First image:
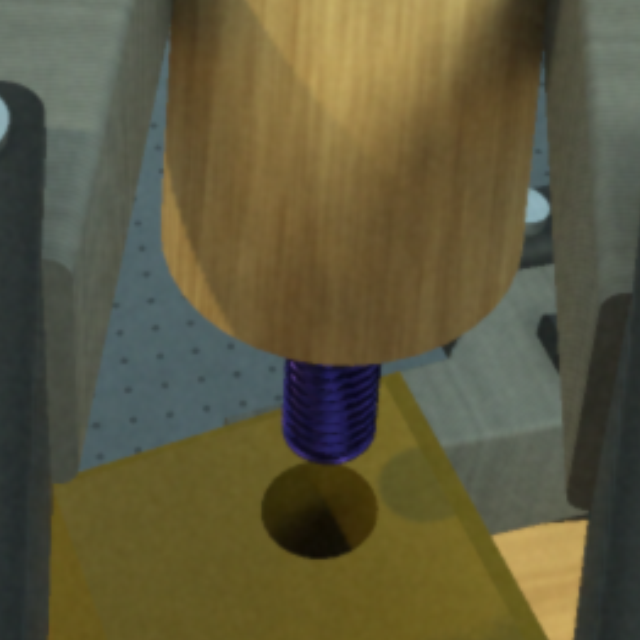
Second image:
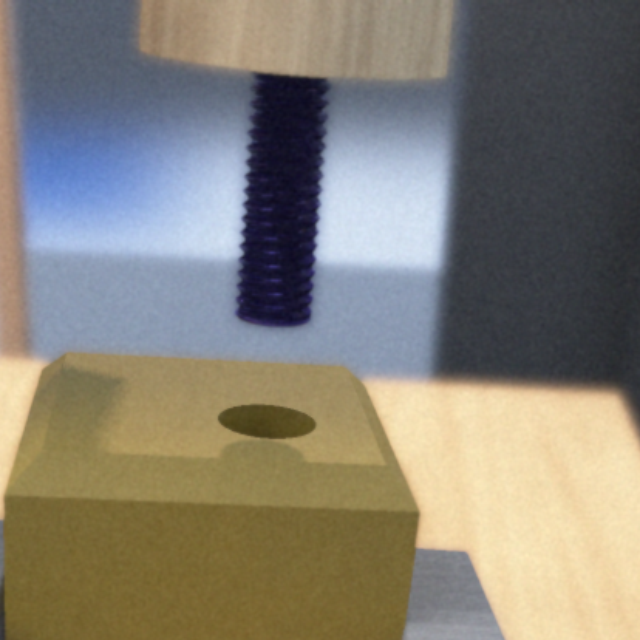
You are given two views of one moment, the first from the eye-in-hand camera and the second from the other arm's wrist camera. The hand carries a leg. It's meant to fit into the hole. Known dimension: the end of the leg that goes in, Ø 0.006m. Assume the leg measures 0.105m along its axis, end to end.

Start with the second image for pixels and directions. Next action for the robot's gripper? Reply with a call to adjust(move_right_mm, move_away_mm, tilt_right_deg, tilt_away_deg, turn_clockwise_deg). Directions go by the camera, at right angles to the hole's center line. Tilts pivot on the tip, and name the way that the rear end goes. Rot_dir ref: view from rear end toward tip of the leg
adjust(0.2, 0.1, 0, 0, 0)
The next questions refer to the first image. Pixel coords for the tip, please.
[328, 428]
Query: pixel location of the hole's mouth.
[319, 509]
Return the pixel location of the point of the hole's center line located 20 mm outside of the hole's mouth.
[337, 289]
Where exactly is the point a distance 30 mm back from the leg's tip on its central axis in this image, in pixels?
[356, 56]
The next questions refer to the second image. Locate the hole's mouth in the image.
[267, 421]
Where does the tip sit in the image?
[272, 318]
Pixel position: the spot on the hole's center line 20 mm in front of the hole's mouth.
[288, 146]
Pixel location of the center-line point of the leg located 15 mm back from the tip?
[289, 100]
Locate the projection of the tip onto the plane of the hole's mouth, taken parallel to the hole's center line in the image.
[264, 421]
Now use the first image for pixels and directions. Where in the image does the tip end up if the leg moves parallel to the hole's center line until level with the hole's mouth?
[321, 511]
